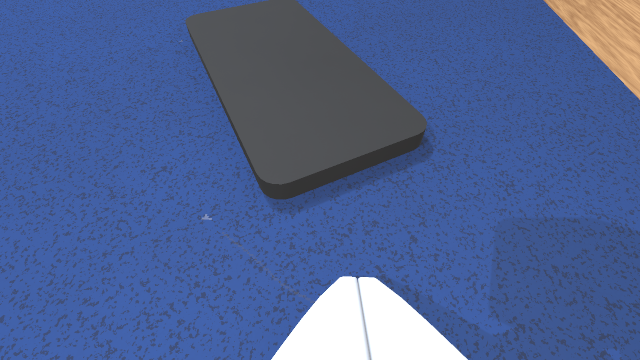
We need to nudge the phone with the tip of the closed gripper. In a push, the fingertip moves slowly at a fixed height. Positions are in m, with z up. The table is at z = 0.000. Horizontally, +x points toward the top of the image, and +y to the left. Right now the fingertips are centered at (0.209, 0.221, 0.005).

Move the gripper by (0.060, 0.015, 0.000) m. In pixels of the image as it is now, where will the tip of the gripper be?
(310, 143)

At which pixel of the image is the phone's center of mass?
(283, 68)

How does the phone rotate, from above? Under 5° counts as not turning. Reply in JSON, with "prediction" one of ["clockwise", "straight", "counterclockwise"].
{"prediction": "straight"}
